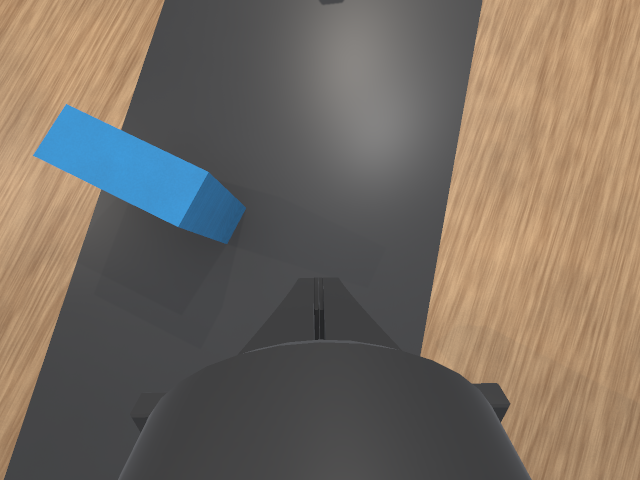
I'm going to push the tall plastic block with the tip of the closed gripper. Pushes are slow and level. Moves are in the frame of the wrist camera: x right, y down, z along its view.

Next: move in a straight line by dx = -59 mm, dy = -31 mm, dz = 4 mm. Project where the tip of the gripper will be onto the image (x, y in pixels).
(179, 218)

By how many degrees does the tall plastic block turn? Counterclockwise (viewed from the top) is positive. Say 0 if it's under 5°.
0
